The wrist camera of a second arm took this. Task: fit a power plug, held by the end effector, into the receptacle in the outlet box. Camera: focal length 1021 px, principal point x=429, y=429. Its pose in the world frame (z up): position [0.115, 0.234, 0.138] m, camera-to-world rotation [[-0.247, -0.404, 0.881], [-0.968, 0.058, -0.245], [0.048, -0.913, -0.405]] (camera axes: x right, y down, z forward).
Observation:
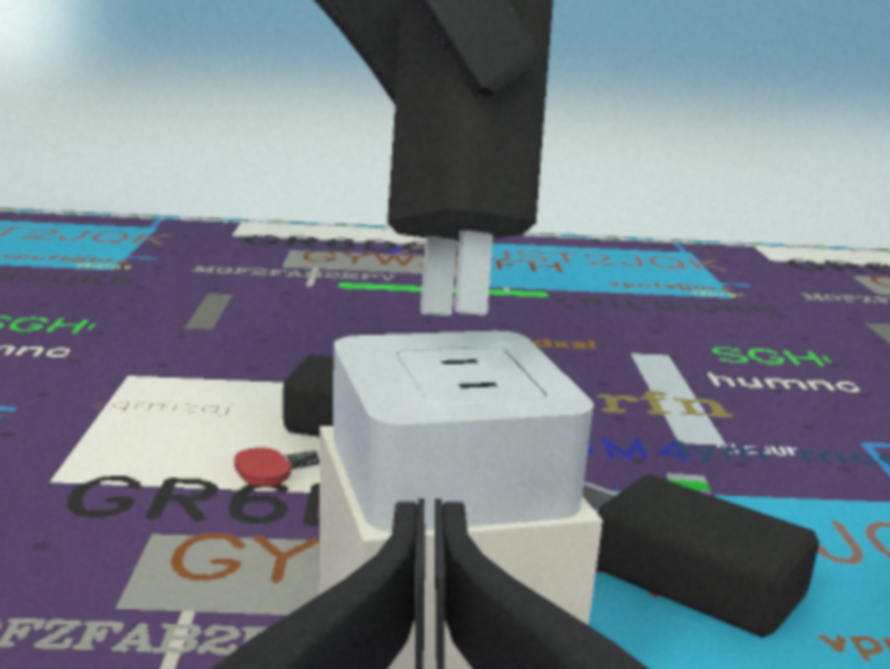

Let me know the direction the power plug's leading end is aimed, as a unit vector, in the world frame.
[-0.34, 0.11, -0.93]
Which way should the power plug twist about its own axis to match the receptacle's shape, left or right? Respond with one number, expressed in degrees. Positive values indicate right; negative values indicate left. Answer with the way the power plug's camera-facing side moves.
-15
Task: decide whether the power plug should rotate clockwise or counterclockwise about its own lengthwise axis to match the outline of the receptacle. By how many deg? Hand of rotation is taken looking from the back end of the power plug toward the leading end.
15 degrees clockwise
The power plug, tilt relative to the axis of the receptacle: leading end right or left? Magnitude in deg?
1 degree left
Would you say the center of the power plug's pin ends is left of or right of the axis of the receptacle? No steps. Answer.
left
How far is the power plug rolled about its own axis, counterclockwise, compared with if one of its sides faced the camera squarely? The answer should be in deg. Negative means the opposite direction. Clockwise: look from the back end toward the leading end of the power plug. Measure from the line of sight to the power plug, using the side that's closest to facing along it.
+31
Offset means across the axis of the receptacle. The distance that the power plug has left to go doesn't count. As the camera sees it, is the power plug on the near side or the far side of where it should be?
the far side
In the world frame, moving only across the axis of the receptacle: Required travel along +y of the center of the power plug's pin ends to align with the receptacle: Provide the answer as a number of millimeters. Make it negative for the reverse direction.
-3.0
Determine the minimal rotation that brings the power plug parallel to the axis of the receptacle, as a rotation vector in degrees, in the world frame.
[-7, -20, 0]
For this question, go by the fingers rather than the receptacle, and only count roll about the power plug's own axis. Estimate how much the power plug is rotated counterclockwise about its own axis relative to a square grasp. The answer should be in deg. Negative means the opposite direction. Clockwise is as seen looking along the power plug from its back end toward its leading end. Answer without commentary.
+12
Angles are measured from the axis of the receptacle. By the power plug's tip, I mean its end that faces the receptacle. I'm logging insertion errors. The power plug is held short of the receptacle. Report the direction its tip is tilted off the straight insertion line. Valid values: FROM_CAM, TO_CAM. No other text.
TO_CAM
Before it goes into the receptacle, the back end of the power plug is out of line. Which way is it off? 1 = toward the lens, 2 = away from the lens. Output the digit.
2
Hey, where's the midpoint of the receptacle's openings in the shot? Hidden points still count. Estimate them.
x=468, y=373
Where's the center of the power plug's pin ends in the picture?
x=452, y=314
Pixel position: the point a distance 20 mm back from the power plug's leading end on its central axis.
x=460, y=209
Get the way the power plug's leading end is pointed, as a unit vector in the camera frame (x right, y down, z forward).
[-0.07, 1.00, 0.05]
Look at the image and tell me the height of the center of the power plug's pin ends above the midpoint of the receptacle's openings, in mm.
11.0
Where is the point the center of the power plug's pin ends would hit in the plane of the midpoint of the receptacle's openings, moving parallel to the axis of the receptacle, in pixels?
x=449, y=368
